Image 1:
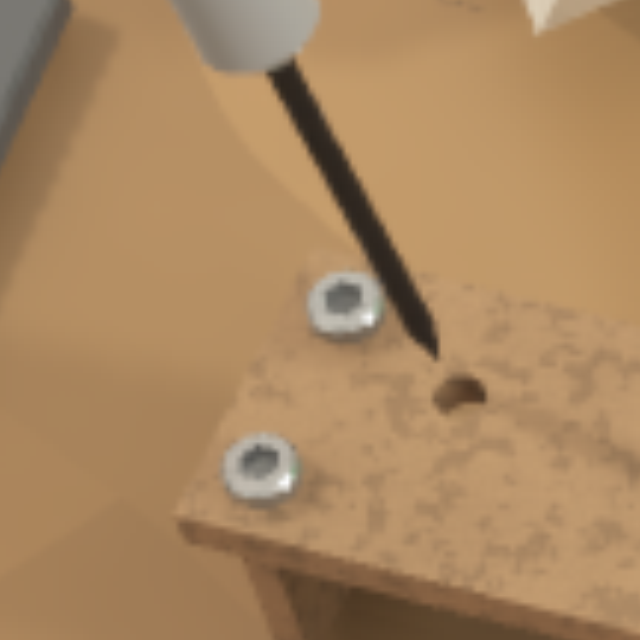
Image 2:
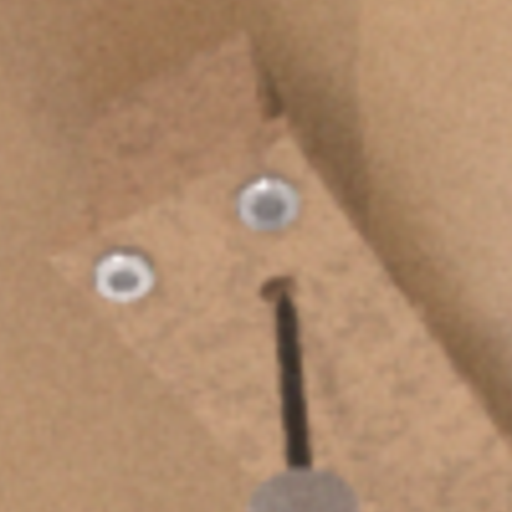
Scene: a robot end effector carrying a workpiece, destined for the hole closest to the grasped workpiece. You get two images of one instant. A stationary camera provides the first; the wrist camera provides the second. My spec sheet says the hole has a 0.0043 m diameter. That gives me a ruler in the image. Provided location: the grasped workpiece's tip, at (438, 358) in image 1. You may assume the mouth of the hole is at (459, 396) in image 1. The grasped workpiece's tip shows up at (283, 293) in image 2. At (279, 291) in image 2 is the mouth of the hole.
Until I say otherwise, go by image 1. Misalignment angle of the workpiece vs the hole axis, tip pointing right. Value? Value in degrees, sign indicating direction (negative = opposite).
8

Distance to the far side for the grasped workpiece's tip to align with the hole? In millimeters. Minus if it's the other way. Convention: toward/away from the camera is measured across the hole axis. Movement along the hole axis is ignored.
-2

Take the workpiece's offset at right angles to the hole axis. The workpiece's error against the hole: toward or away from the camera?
Away

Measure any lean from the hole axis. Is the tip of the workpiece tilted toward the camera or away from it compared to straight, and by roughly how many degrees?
Toward the camera, 10°

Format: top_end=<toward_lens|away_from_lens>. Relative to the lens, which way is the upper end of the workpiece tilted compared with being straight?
top_end=away_from_lens
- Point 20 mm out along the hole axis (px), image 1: (411, 241)
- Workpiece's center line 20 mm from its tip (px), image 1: (342, 182)
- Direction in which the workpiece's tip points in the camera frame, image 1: [0.24, 0.58, 0.78]
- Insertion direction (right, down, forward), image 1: [0.05, 0.49, 0.87]
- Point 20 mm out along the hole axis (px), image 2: (300, 432)
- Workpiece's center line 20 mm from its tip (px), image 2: (293, 403)
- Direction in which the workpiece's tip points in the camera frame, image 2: [-0.08, -0.62, 0.78]
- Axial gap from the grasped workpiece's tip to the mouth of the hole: 3 mm
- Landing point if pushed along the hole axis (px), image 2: (281, 275)
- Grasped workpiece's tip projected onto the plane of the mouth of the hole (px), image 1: (444, 379)

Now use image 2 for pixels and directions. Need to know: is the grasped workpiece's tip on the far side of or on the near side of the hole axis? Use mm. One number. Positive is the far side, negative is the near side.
-2

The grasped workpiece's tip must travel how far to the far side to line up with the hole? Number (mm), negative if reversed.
2
